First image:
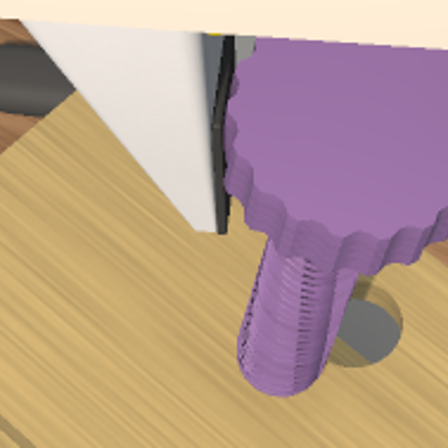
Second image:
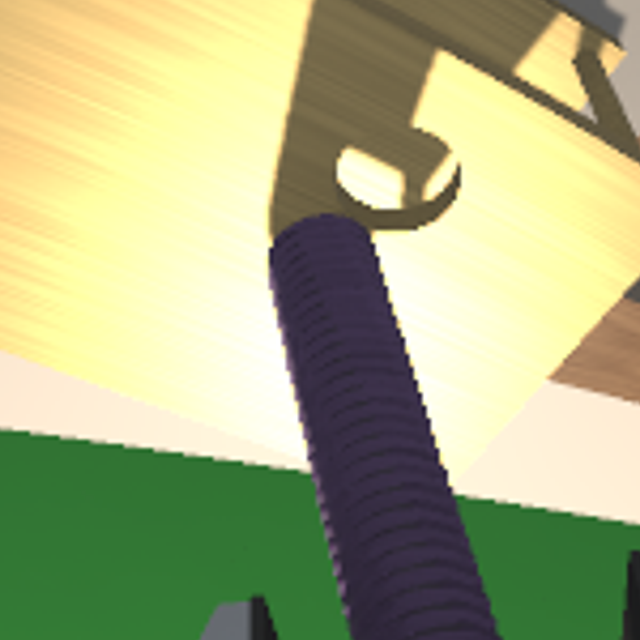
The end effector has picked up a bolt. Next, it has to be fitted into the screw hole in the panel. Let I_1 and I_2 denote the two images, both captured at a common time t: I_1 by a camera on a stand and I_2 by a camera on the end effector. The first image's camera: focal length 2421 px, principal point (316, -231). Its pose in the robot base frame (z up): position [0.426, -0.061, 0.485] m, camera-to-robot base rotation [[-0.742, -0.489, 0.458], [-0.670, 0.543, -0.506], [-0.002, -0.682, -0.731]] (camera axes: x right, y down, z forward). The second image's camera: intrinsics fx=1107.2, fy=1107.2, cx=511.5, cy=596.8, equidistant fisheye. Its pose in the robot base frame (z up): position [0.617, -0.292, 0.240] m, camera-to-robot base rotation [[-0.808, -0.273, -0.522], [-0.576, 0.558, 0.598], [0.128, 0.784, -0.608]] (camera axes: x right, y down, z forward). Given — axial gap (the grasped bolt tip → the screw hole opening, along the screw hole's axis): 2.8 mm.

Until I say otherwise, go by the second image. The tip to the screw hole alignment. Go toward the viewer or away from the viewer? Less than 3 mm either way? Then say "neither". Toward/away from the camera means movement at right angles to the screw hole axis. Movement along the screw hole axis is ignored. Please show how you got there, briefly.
The second image: tip at (319, 254), screw hole at (398, 180)
The first image: tip at (279, 355), screw hole at (353, 323)
Let g be the gap along the axis, d the offset away from the second image's camera, and s the offset to the right in the second image
s ≈ -11.4 mm
In the second image it looks 9.3 mm out along the axis: 0.51 g + 0.86 d + 0.06 s = 9.3
In the first image it looks -5.7 mm out along the axis: 0.5 g - 0.86 d - 0.12 s = -5.7
Solving: g = 2.9 mm, d = 9.9 mm
Answer: Toward
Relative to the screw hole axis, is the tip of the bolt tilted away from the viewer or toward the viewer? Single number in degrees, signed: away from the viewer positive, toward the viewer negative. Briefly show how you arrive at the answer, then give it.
If it were straight, the bolt would be seen about 34° from end-on
It's seen about 41° from end-on
Its rear end leans 41 - 34 = 7° away from the viewer, so its tip points toward the viewer
Answer: -7
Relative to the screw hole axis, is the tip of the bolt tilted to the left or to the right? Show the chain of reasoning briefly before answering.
Tip at (319, 254)
50 mm back along its center line: (395, 534)
If it were straight, that would be at (321, 514)
The difference has a component of 72.2 px to the right
At about 8.98 px/mm, that's 72.2 / 8.98 = 8.0 mm
Its rear end leans asin(8.0 / 50) = 9° that way, so its tip points to the left
Answer: Left
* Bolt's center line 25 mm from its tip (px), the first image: (299, 298)
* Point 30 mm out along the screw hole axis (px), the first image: (355, 231)
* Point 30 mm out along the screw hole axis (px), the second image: (410, 308)
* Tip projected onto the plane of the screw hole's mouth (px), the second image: (319, 244)
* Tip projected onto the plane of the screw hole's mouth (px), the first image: (280, 363)
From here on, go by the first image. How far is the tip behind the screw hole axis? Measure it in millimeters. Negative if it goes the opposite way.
-7.9
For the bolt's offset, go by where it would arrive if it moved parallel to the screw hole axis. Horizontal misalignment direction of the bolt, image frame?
left
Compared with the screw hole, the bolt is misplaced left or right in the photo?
Left
